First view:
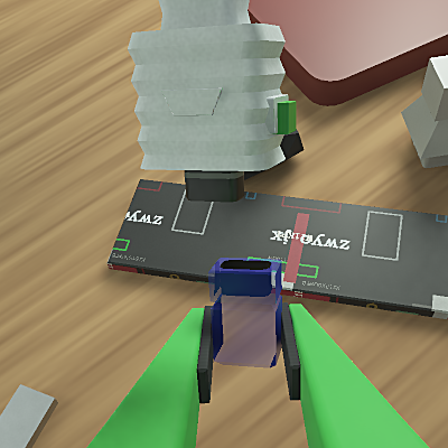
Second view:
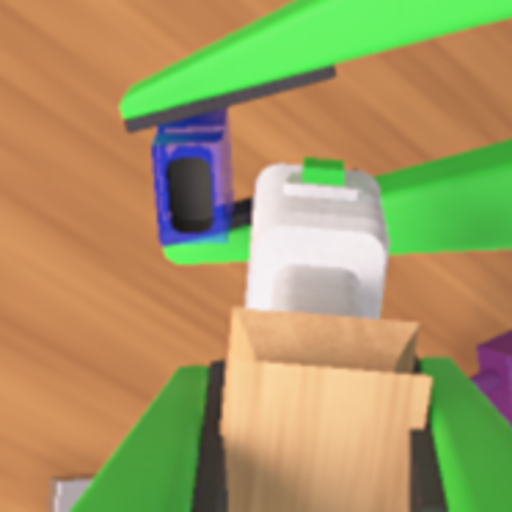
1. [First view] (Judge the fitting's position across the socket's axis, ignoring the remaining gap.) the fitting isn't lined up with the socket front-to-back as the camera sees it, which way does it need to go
back, away from the camera

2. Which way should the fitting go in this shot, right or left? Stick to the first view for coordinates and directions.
It should go right.

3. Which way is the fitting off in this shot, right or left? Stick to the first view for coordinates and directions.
It's off to the left.
